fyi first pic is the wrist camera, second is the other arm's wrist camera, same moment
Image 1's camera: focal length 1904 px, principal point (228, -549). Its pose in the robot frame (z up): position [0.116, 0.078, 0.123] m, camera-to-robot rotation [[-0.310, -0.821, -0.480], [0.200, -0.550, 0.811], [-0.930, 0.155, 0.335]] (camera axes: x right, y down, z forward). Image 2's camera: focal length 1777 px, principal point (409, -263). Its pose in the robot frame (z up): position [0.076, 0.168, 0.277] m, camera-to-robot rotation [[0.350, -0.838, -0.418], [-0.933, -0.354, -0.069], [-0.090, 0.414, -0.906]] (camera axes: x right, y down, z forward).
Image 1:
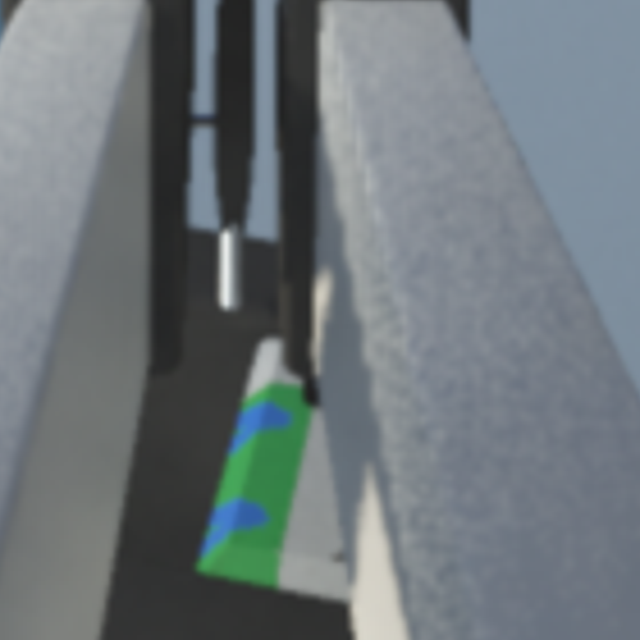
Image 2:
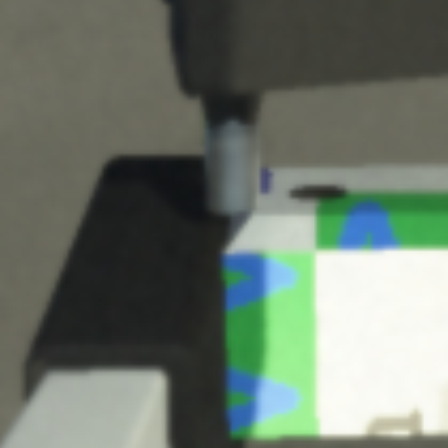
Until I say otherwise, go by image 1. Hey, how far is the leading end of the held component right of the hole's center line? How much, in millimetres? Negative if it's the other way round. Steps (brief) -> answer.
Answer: Leading end at (232, 293), hole at (318, 387)
Gap along the axis ≈ 2.6 mm
Pushed straight in, it lands at (231, 324)
Its miss has a component of 88.0 px left
Scale that way ≈ 13.5 px/mm
Offset = 88.0 / 13.5 = 6.5 mm
So: -6.5
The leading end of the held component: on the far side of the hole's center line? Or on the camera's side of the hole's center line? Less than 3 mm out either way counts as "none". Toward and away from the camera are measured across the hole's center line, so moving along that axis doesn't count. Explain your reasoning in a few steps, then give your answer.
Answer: Image 1: leading end at (232, 293), hole at (318, 387)
Image 2: leading end at (233, 206), hole at (318, 192)
Let g be the gap along the axis, d the offset away from image 1's camera, and s the offset to the right in image 1
s ≈ -6.5 mm
In image 1 it looks 6.1 mm out along the axis: 0.79 g + 0.62 d + 0.02 s = 6.1
In image 2 it looks -5.8 mm across the axis (right is positive): -0.99 d - 0.12 s = -5.8
Solving: g = 2.7 mm, d = 6.6 mm
So: far side
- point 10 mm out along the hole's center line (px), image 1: (321, 265)
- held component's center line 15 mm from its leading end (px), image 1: (234, 114)
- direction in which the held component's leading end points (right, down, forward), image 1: [-0.01, 0.98, 0.21]
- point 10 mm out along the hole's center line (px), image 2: (315, 62)
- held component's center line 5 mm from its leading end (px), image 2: (231, 137)
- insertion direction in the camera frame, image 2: [0.01, 0.98, 0.19]
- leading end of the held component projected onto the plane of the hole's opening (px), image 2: (234, 242)
